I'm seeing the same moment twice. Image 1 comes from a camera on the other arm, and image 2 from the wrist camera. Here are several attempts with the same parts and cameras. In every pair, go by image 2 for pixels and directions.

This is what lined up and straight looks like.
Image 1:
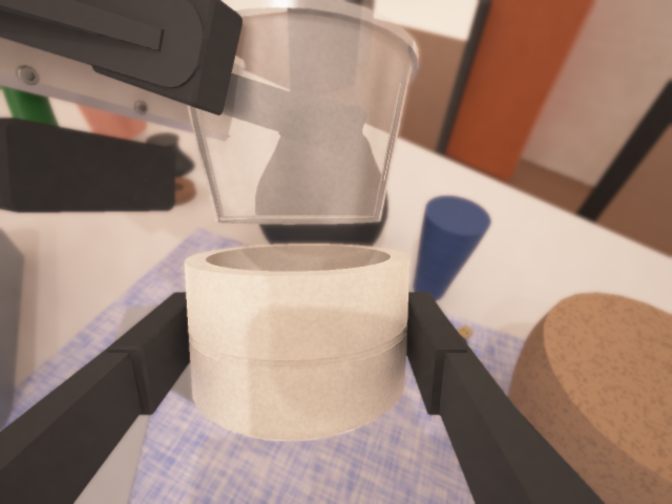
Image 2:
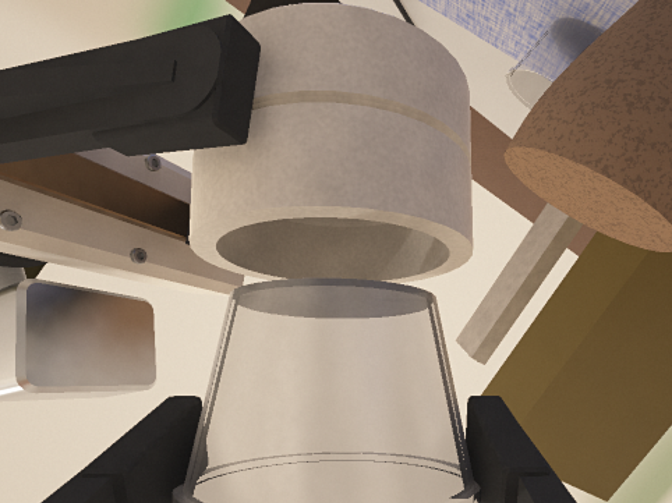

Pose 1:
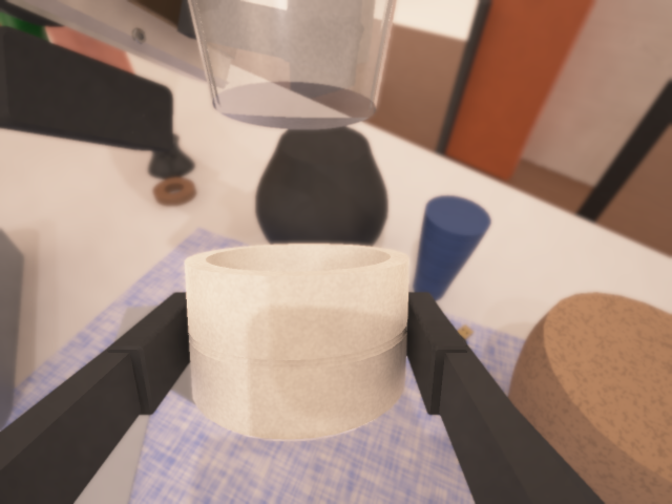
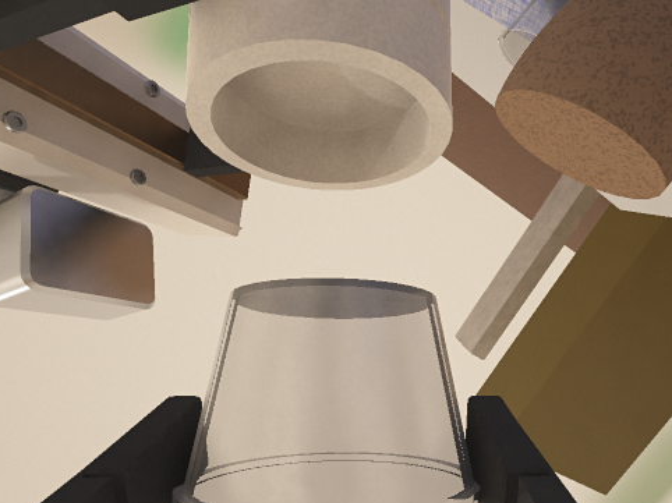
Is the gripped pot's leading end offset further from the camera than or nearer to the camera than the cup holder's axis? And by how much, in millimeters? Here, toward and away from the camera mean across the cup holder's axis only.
nearer, 2.8 mm

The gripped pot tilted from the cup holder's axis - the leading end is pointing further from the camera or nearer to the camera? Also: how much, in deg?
0°

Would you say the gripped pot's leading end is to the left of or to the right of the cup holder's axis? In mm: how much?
right, 2.7 mm

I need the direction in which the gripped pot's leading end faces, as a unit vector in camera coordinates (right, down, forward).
[0.00, -0.99, 0.10]
